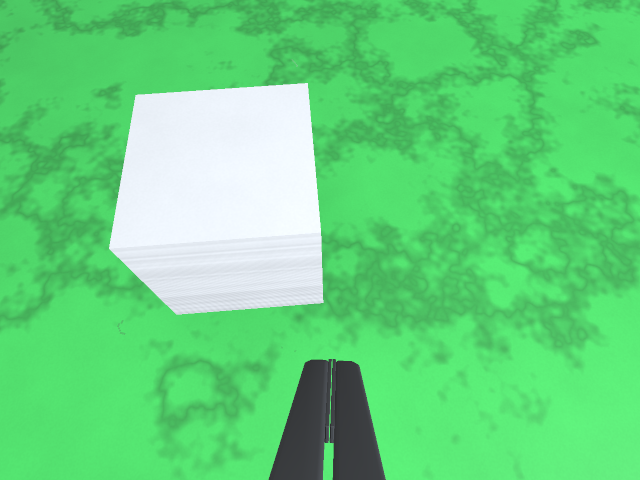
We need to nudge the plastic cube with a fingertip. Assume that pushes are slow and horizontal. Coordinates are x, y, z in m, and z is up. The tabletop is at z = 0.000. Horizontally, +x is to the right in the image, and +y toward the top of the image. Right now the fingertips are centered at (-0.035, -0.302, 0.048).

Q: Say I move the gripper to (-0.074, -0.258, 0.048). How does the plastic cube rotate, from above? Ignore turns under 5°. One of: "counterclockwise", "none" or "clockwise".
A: clockwise

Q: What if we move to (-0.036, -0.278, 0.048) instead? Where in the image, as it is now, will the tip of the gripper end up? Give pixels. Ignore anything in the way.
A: (327, 284)

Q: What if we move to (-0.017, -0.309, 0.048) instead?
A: (401, 393)
